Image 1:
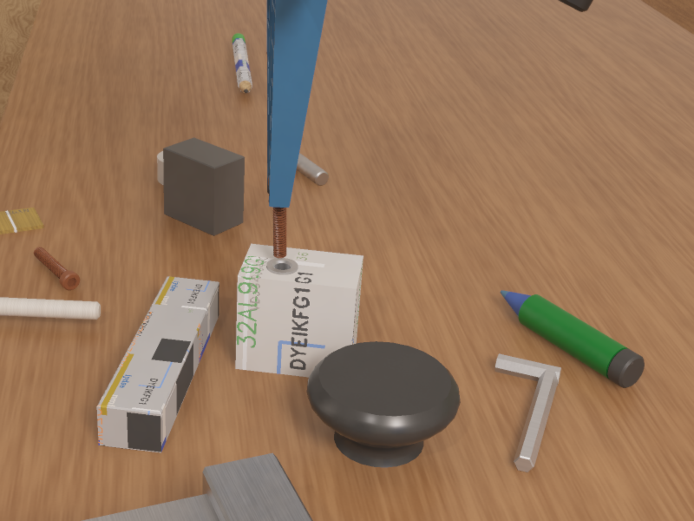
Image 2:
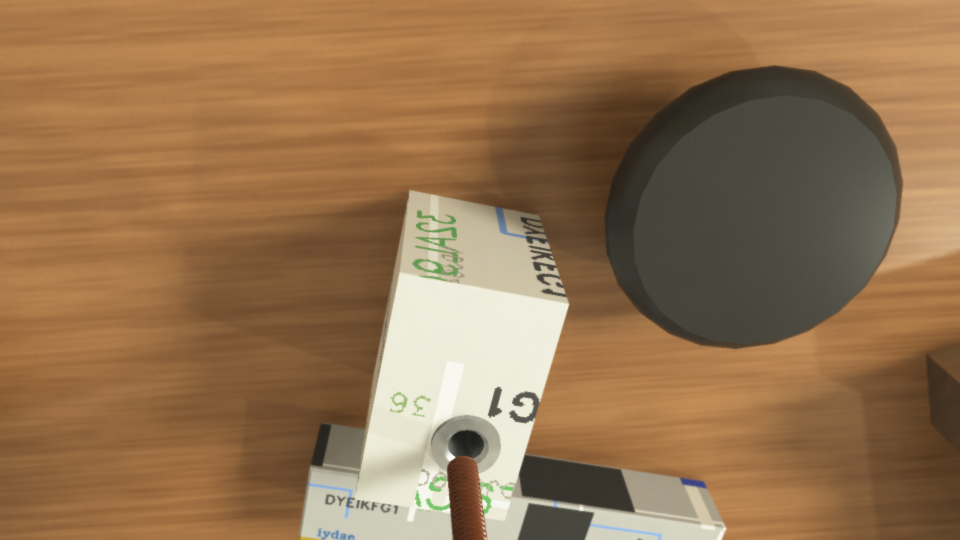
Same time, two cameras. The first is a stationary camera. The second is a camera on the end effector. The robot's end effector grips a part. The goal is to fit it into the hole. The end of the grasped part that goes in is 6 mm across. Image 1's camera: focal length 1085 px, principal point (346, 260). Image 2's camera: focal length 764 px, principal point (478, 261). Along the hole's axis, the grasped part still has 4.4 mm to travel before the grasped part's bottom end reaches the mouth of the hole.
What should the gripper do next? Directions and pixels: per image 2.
Swing the part's back end 3° left and 3° closer to the camera, pivoting on its tip. Move the part 1 mm right and 1 mm closer to the camera. Then push it straight in.
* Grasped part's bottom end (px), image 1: (280, 255)
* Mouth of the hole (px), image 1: (282, 265)
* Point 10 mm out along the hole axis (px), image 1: (283, 244)
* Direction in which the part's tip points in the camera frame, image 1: [-0.03, 0.86, 0.51]
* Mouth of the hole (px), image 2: (466, 448)
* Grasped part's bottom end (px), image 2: (462, 467)
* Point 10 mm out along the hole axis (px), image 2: (467, 481)
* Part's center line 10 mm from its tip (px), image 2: (466, 504)
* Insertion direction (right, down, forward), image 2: [-0.04, -0.40, 0.92]
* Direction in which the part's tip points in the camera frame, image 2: [-0.09, -0.43, 0.90]
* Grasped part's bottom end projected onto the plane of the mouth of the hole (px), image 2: (461, 452)
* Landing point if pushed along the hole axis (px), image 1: (279, 264)
